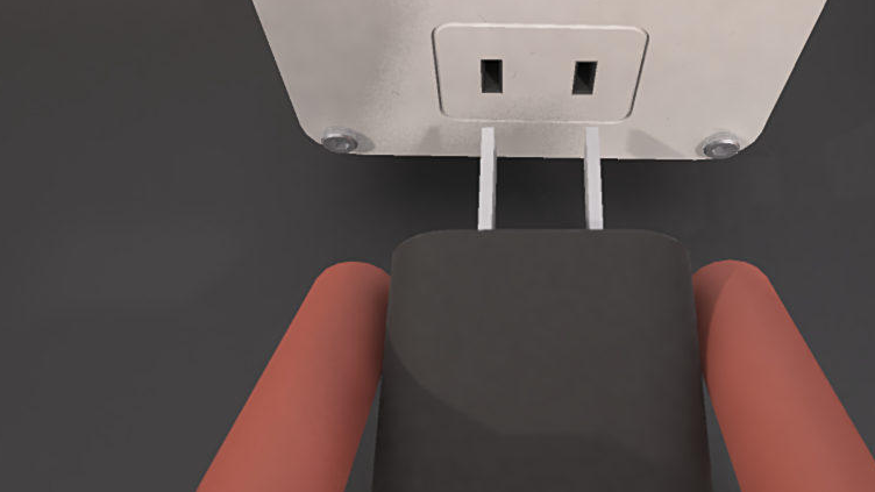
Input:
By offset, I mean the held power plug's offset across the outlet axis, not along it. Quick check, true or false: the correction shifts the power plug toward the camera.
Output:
False
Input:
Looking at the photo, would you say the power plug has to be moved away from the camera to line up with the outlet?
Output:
Yes
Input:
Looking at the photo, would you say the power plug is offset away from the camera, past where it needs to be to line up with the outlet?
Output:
No
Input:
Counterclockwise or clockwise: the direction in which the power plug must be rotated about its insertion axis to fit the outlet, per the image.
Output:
clockwise
